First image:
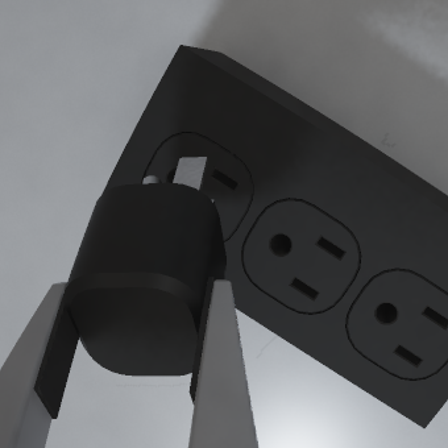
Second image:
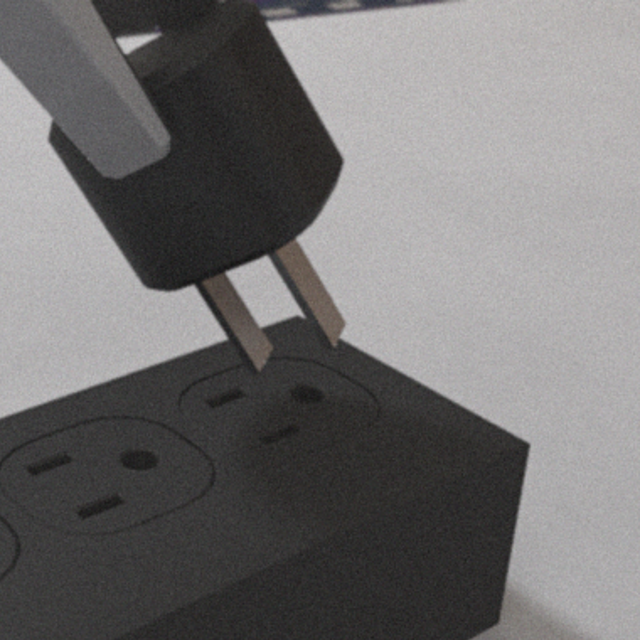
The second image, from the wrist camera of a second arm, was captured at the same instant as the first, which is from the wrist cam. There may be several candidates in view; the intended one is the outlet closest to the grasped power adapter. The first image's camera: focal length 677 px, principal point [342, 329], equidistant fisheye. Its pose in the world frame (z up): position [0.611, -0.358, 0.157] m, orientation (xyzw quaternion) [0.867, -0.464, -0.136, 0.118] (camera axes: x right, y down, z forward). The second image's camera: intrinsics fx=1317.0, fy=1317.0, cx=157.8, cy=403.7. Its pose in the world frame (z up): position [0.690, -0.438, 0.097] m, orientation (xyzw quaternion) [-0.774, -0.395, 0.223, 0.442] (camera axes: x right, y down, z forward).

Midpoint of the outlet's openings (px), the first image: [195, 190]
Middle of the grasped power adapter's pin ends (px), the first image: [176, 181]
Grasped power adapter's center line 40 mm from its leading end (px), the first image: [143, 311]
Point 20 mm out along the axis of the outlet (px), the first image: [166, 202]
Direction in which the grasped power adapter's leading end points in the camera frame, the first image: [0.00, -0.78, 0.63]
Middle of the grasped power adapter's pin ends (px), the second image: [309, 331]
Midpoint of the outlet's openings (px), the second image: [279, 404]
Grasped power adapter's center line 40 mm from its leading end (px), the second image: [166, 97]
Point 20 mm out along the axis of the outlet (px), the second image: [286, 285]
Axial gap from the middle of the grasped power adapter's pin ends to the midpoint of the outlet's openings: 13.3 mm
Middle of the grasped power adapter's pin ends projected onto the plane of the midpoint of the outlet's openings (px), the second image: [304, 410]
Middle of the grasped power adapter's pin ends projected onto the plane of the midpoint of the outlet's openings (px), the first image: [195, 174]

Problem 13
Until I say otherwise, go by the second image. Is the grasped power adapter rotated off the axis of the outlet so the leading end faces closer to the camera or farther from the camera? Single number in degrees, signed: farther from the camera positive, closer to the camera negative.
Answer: -1.8

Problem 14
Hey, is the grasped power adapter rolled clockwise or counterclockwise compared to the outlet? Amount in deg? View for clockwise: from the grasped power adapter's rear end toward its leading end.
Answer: Counterclockwise, 30.3 degrees

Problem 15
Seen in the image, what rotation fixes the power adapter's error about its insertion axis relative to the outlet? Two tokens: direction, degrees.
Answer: clockwise 30.3

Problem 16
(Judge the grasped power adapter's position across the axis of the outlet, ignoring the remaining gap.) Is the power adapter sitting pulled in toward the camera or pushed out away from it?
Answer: Pulled in toward the camera, 1.2 mm.

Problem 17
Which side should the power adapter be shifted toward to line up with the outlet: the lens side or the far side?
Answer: the far side

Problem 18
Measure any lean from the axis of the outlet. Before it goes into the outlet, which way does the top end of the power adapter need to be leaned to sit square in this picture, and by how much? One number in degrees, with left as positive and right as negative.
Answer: -32.4°

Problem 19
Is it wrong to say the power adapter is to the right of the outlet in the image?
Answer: No

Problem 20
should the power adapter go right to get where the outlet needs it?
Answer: no
